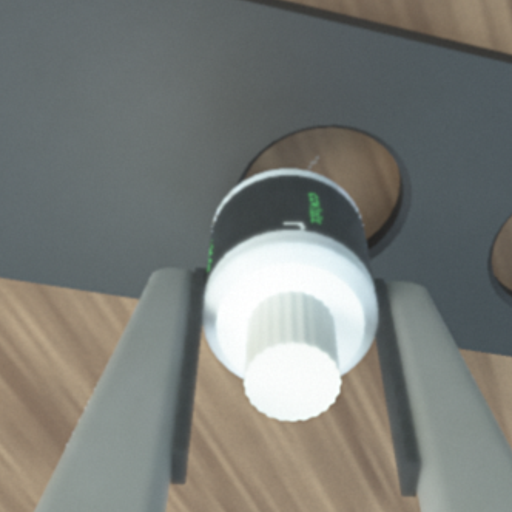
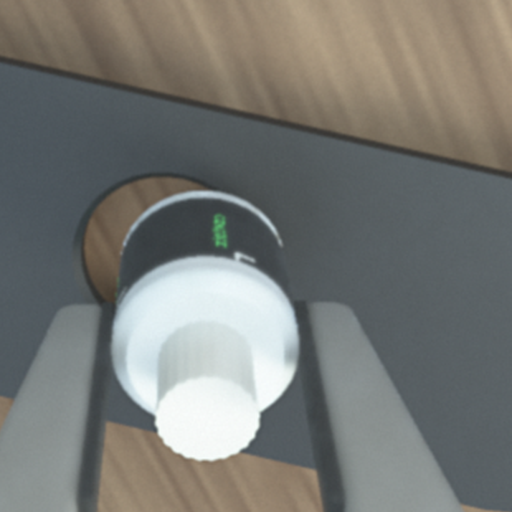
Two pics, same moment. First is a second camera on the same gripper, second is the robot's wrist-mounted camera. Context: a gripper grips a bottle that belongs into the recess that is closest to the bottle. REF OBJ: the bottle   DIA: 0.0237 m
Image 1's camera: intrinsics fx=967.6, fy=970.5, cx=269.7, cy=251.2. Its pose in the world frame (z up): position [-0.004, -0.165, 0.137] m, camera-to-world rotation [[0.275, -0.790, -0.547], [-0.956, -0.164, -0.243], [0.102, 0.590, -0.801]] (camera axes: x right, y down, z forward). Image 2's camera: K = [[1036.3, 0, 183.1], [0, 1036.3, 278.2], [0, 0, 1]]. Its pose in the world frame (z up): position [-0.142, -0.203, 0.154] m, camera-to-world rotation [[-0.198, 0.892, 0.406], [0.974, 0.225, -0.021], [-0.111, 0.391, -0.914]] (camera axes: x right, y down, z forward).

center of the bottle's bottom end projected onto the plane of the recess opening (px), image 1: (284, 218)
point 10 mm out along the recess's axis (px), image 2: (156, 289)
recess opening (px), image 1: (322, 204)

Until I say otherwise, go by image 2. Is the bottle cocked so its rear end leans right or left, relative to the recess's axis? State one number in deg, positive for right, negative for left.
7.8

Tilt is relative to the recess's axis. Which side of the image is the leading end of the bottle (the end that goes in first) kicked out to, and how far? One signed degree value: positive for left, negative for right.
7.8°
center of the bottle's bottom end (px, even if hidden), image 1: (287, 232)

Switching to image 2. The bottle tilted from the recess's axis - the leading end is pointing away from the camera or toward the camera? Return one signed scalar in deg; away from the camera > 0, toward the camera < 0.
-4.5

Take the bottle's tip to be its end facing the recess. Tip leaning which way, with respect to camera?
Toward the camera.
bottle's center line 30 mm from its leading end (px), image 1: (291, 343)
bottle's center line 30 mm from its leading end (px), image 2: (206, 376)

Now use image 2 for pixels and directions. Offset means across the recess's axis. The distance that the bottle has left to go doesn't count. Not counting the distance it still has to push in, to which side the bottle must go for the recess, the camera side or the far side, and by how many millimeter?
To the far side, 4.1 mm.

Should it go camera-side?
No.
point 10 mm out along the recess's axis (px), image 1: (332, 241)
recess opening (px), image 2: (165, 263)

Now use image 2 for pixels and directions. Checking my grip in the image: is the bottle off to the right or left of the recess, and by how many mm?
Right, 5.0 mm

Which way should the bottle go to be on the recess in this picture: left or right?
left
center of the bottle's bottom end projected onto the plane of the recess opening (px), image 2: (204, 249)
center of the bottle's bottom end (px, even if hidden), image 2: (202, 259)
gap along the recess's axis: 4.0 mm
